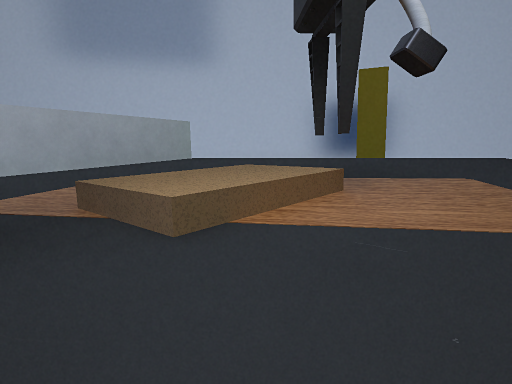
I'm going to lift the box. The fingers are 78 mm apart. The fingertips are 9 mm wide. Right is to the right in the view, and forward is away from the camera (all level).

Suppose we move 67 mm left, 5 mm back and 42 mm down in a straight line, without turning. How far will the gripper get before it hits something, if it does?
About 64 mm
